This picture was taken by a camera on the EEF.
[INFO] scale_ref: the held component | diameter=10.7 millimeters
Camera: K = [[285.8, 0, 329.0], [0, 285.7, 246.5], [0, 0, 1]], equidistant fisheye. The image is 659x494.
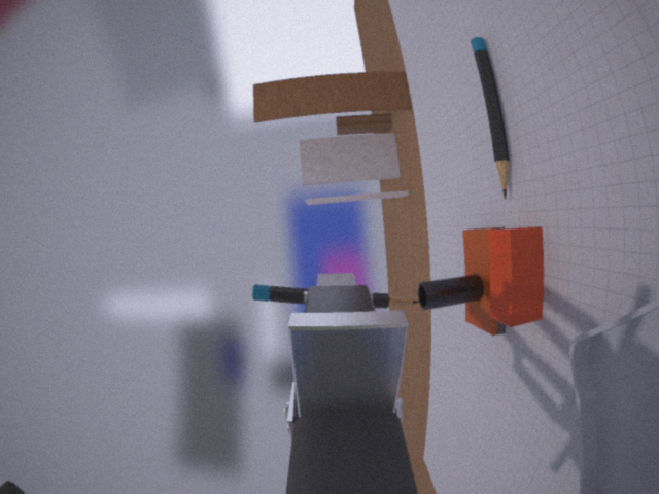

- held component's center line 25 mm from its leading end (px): x=387, y=301
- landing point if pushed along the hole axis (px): x=422, y=301
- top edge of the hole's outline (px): x=421, y=285
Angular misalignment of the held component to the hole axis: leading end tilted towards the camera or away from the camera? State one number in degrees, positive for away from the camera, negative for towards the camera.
5.2
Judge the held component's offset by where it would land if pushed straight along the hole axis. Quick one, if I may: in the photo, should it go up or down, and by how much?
Up, 3.8 mm
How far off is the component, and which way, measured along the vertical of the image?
3.8 mm toward the bottom
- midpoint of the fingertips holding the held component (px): x=336, y=295
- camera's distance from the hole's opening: 20.8 cm
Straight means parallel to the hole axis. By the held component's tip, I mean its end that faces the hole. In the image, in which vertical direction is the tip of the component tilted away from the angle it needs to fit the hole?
Down
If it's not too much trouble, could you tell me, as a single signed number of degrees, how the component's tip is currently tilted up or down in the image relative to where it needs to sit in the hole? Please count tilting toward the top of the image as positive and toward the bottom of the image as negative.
-9.2°
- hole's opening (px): x=422, y=296
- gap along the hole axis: 0.21 cm
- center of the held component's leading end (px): x=419, y=302
